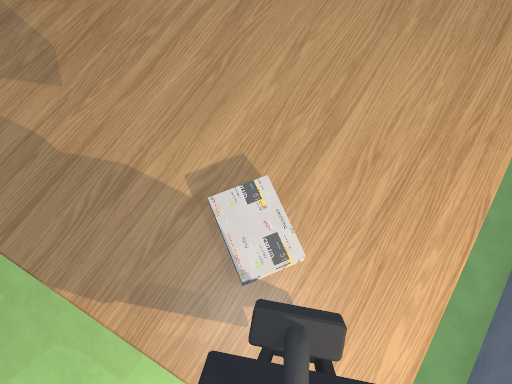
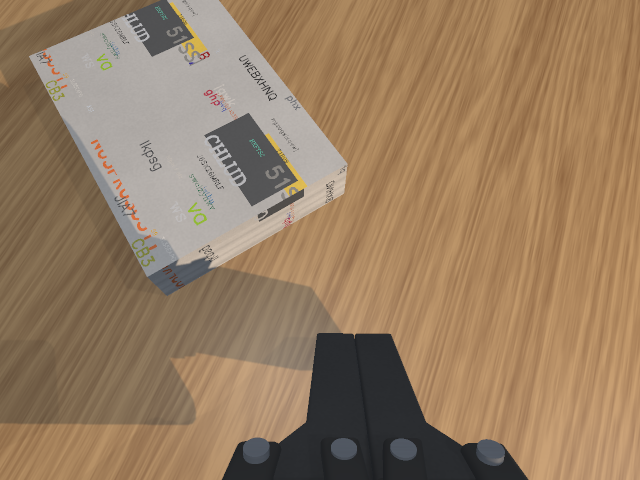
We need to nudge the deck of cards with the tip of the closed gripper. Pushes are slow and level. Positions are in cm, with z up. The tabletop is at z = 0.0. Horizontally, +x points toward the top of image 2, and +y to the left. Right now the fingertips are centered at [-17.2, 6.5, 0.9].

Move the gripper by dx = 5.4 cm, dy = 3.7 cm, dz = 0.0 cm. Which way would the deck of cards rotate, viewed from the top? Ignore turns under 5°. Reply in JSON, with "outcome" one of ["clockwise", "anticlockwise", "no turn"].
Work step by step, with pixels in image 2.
The push goes from [353, 359] to [230, 184].
In image 2, it goes mostly up.
The center of mass is at [187, 125].
The push's line passes through the center of mass.
Pushing up, through the center of mass, slides it with almost no turn.
Answer: {"outcome": "no turn"}
